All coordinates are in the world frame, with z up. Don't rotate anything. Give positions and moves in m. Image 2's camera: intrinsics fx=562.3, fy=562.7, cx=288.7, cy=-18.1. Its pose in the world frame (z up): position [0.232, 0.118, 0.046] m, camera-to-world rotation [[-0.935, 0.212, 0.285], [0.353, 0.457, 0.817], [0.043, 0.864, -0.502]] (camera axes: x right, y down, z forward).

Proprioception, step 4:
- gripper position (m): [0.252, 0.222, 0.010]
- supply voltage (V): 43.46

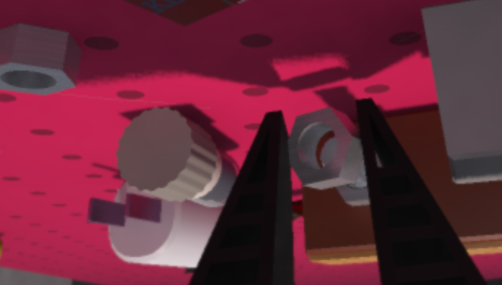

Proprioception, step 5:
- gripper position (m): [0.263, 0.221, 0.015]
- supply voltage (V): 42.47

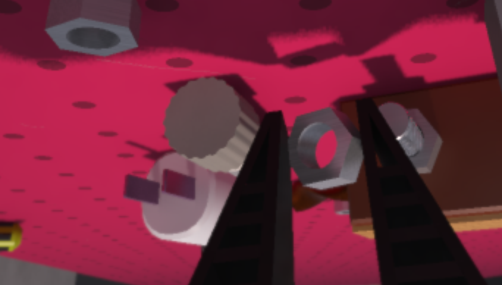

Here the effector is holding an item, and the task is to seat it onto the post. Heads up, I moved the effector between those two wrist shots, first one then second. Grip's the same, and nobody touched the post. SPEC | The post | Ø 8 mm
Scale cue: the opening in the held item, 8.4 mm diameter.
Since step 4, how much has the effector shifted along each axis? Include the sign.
[0.011, -0.001, 0.005]
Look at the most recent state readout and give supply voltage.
42.47 V
